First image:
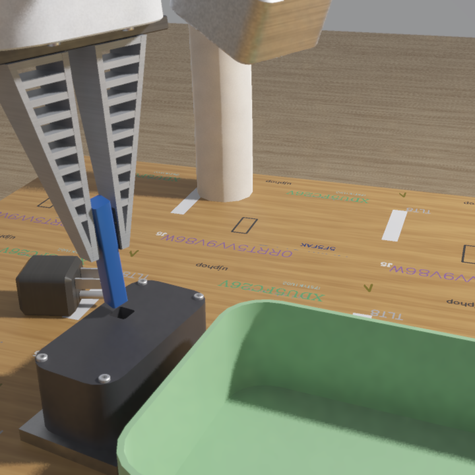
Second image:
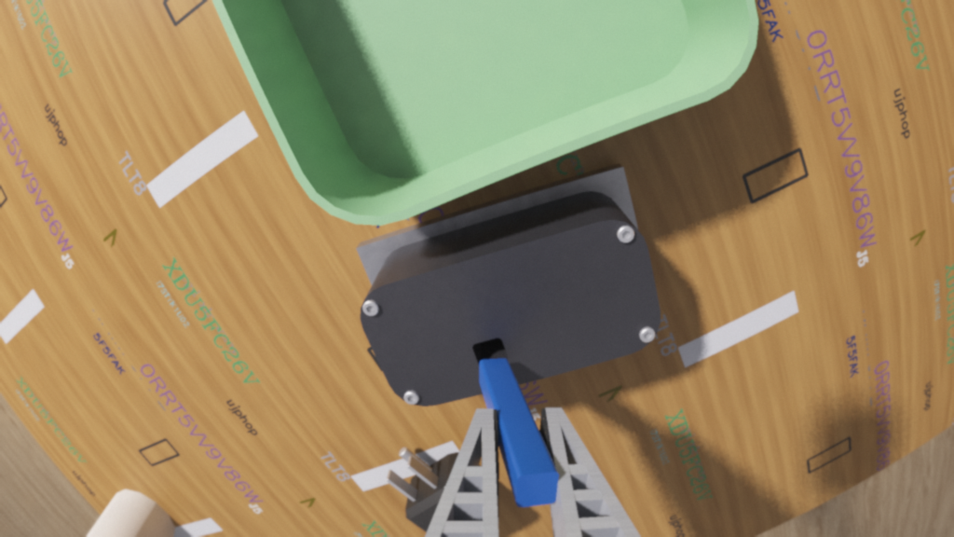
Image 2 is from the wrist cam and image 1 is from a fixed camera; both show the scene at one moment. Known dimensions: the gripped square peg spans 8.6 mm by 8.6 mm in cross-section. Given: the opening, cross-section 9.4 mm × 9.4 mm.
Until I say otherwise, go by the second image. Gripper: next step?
Tilt the gripped square peg's back end 9 degrees to the left and 7 degrees further from the camera, pivoting on its tip. Roll it 18 degrees anticlockwise, as seen from its back end. Move the gripped square peg 1 mm to the left and 3 mm nearer to the camera. Then push it straight in.
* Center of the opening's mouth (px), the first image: [122, 312]
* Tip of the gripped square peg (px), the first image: [115, 300]
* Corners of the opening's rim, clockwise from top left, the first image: [108, 315], [119, 306], [135, 310], [124, 319]
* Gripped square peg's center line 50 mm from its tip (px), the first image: [99, 213]
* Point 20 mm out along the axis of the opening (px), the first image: [118, 275]
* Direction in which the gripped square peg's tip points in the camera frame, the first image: [0.05, 0.80, 0.59]
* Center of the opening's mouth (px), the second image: [490, 353]
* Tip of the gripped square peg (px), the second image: [493, 372]
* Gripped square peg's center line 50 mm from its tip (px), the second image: [530, 472]
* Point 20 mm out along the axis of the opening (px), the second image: [489, 391]
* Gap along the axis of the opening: 6 mm
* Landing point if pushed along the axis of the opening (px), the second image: [493, 361]
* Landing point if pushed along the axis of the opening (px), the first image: [116, 311]
